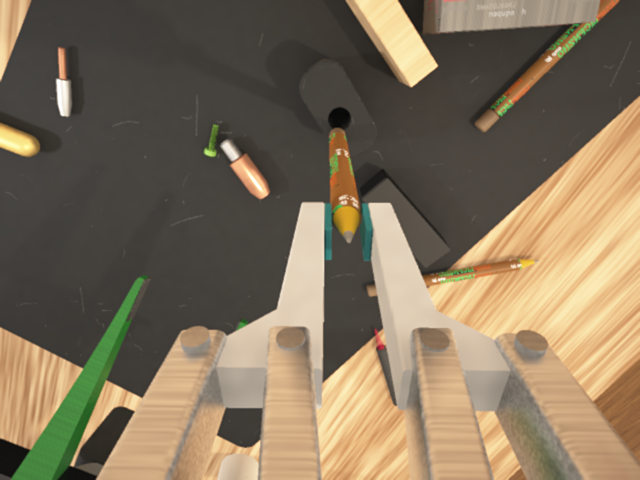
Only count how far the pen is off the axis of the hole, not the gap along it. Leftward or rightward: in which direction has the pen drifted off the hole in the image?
Leftward
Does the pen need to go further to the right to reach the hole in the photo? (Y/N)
Y
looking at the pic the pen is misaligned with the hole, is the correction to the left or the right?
to the right
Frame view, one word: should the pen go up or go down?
up
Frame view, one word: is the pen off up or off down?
down
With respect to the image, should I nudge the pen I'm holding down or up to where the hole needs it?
up
